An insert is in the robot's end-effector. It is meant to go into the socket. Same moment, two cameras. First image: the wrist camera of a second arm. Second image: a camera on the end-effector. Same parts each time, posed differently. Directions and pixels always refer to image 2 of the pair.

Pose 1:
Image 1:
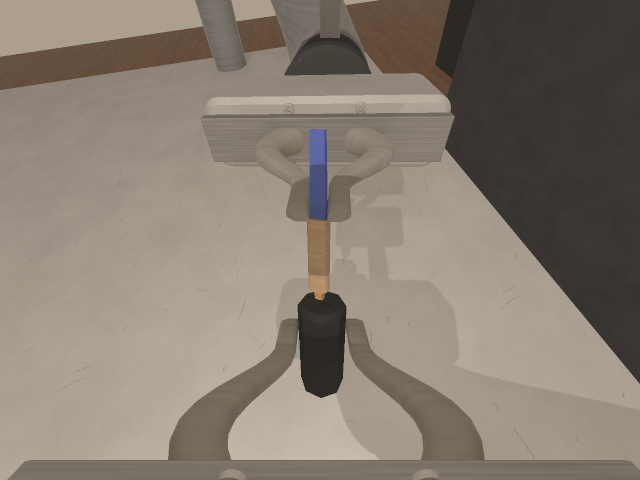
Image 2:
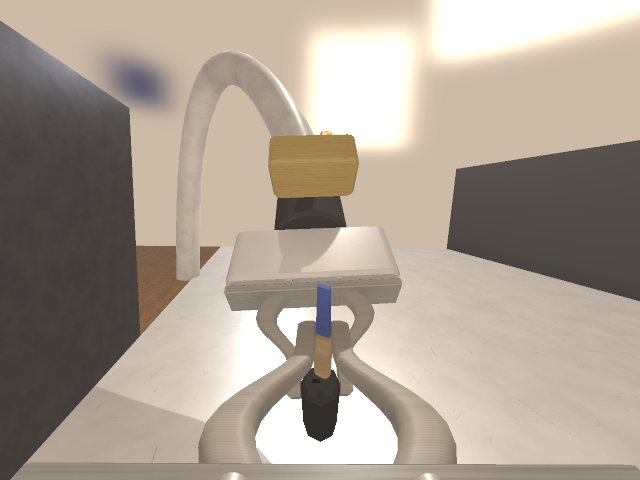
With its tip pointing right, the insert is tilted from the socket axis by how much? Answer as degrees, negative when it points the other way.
0.0
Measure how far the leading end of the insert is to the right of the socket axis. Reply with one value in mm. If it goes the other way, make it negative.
3
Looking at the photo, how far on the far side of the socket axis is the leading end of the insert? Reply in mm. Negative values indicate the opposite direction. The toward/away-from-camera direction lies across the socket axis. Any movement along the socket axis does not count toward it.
1
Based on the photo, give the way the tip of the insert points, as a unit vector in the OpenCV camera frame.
[0.00, 0.83, 0.57]
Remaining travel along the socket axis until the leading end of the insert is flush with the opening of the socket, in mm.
3 mm

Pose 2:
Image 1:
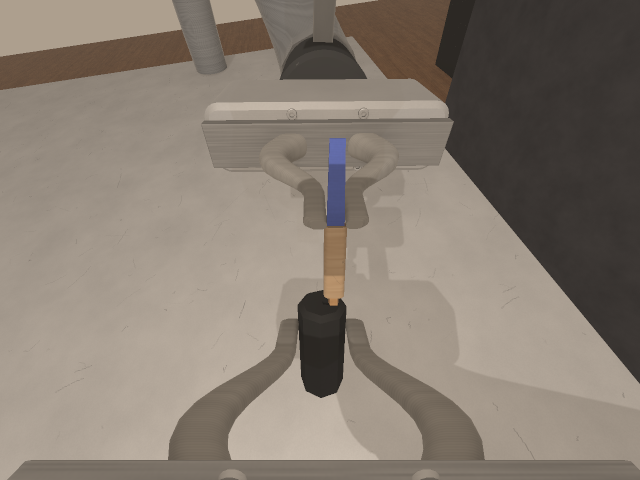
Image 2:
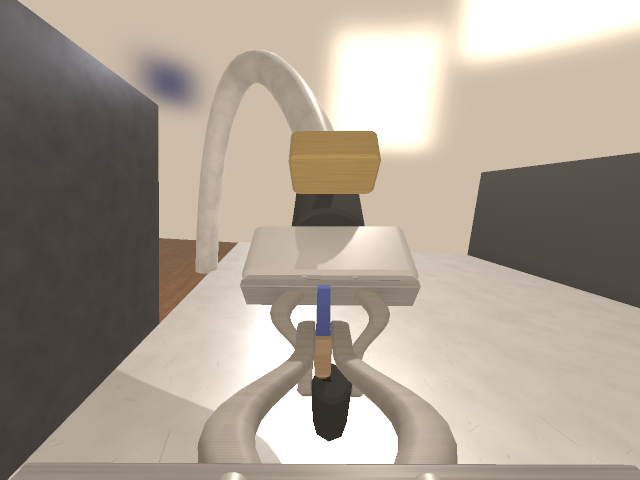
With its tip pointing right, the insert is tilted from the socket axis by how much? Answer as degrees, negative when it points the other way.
0.0
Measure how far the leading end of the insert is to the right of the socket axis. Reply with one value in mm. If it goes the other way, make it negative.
-2
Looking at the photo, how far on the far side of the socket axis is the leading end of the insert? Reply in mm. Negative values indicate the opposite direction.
1
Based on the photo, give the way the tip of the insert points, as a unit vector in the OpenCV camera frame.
[0.00, 0.83, 0.57]
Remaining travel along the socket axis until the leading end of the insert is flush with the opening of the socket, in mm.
0 mm

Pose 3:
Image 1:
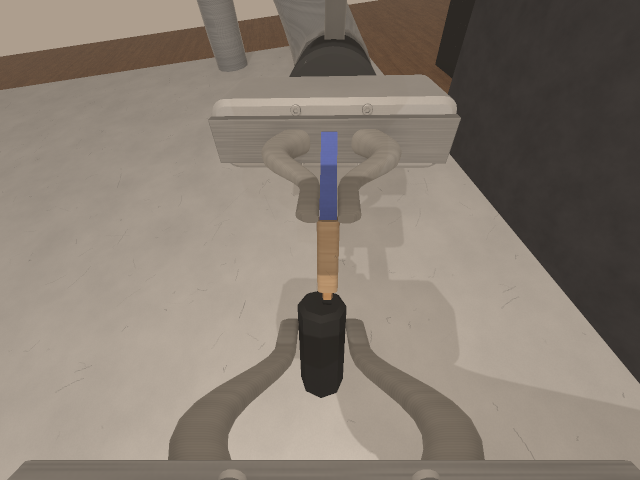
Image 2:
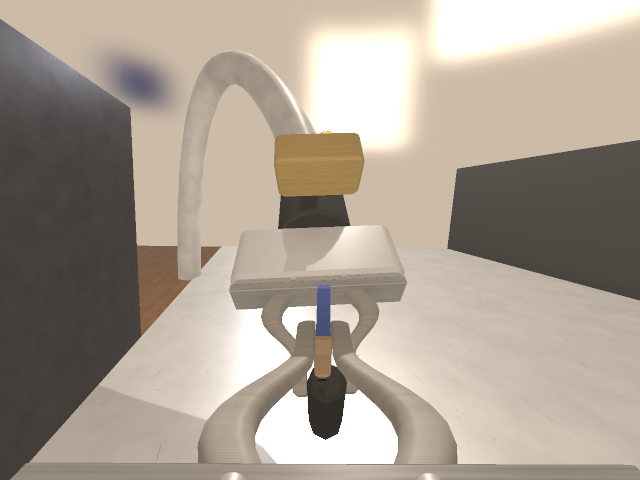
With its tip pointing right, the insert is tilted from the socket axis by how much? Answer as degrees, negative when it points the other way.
0.0
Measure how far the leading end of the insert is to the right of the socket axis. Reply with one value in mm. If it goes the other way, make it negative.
0
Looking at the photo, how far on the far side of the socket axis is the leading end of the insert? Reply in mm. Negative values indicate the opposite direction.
0
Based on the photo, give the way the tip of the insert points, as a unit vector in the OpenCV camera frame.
[0.00, 0.83, 0.57]
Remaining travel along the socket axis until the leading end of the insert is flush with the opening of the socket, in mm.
2 mm
